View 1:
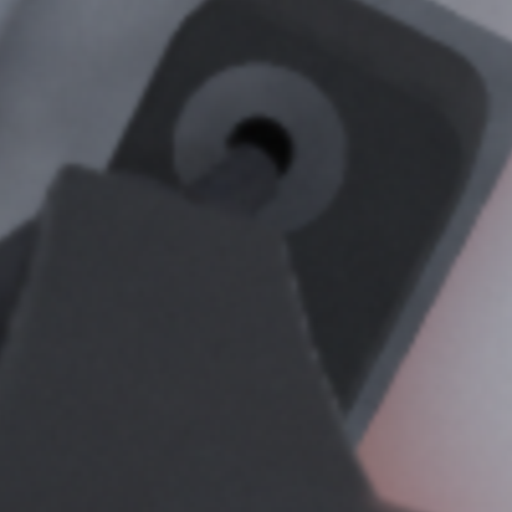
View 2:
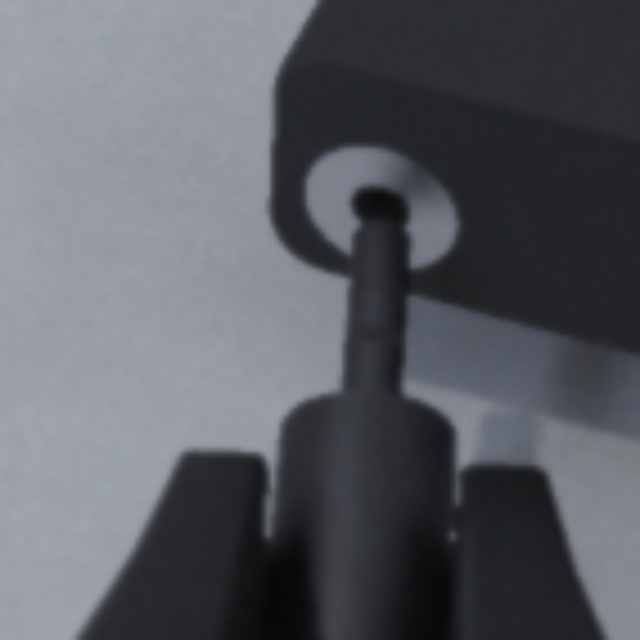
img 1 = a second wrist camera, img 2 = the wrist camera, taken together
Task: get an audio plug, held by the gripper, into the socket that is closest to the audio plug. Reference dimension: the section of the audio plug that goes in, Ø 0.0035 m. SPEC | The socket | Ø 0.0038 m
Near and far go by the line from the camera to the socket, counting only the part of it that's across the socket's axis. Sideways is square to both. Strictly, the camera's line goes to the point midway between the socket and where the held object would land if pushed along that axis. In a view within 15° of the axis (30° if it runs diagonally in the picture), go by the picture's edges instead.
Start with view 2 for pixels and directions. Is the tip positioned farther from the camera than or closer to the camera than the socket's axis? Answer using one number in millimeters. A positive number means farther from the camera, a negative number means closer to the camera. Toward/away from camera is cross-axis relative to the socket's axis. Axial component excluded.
-0.6
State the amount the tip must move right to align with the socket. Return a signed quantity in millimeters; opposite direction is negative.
-0.7
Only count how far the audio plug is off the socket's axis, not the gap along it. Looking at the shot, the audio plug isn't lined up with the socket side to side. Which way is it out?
Right
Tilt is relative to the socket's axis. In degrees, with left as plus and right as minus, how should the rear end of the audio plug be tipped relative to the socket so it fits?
+17.7°
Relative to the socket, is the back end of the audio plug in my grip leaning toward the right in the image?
Yes
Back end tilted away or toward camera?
away
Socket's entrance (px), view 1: (259, 150)
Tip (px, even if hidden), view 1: (254, 174)
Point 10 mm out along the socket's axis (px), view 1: (233, 188)
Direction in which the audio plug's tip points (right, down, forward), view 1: [0.40, -0.24, 0.88]
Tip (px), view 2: (382, 231)
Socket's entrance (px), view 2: (380, 208)
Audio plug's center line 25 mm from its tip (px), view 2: (356, 615)
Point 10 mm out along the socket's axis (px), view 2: (326, 320)
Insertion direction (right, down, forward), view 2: [0.26, -0.62, 0.74]
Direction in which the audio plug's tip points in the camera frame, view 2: [0.02, -0.79, 0.61]
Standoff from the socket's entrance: 2.2 mm
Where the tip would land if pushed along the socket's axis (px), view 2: (393, 207)
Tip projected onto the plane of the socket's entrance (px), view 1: (259, 166)
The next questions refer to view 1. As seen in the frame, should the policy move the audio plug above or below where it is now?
Above
